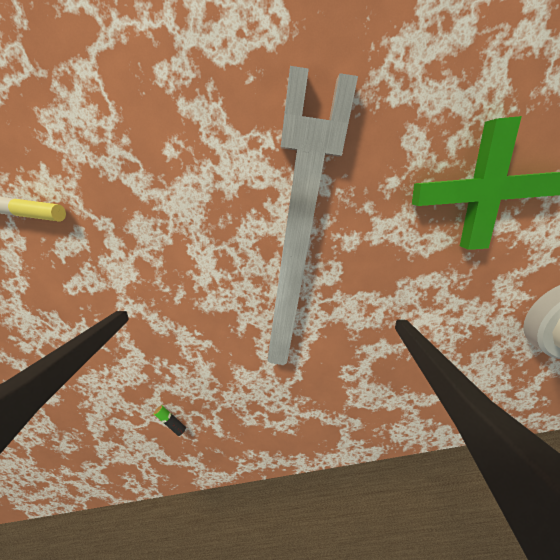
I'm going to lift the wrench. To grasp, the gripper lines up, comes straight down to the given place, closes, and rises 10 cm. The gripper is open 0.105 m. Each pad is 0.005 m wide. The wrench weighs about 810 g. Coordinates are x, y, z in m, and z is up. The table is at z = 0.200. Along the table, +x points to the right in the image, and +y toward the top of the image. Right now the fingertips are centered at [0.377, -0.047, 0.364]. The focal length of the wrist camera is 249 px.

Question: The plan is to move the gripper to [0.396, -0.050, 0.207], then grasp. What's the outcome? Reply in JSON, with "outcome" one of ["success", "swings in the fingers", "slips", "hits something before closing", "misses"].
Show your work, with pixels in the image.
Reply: Open fingertips: [244, 235] and [351, 237]
Their height above the table: 0.007 m
Way in: clear.
The fingers overlap it by 0.007 m from their tips.
Width at the pads: 0.023 m
Once gripped, the pads press on it about 5° from head-on.
Weight: about 810 g
Center of mass: [297, 235], 0.002 m horizontally from the middle of where it's gripped
The pads can hold that.
Answer: {"outcome": "success"}
